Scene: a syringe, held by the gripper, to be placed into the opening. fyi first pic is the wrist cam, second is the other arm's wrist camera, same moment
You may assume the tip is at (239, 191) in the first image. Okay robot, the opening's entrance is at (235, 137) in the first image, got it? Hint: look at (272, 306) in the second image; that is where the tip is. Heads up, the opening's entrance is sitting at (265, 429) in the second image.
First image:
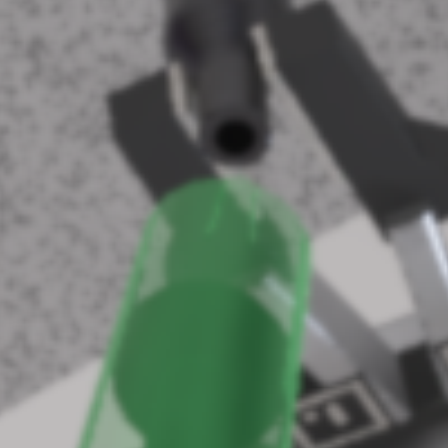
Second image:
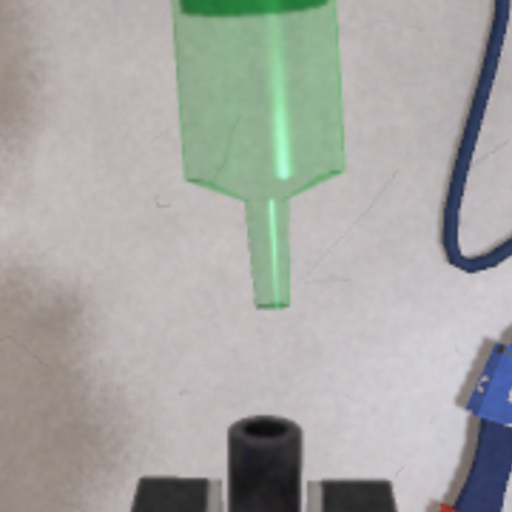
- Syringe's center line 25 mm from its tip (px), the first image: (217, 296)
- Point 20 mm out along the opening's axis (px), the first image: (239, 220)
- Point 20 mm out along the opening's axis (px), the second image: (266, 275)
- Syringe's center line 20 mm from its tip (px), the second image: (262, 142)
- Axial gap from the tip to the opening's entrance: 15.8 mm
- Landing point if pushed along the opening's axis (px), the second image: (271, 425)
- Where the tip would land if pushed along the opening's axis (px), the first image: (236, 127)

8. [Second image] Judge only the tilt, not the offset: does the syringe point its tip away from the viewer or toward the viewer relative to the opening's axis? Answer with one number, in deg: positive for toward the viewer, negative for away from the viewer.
7

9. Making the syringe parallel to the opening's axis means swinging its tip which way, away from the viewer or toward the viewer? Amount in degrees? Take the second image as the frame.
7° away

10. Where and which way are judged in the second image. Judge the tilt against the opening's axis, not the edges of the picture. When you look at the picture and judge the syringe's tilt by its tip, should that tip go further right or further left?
The tip should go further left.

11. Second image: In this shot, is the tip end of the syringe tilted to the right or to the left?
It's tilted to the right.

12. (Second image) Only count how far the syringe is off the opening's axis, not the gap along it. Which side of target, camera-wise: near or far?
Far.

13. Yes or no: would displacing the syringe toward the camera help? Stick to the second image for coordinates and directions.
Yes
